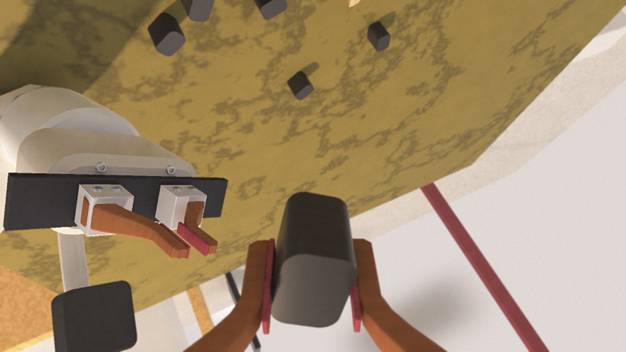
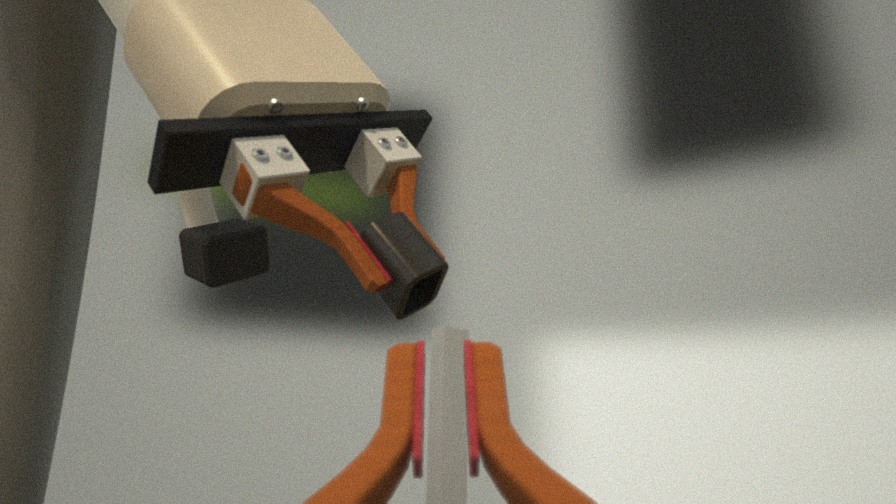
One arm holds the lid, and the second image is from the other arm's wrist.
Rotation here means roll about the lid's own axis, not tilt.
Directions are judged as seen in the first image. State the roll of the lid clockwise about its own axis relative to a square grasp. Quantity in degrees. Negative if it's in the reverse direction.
14
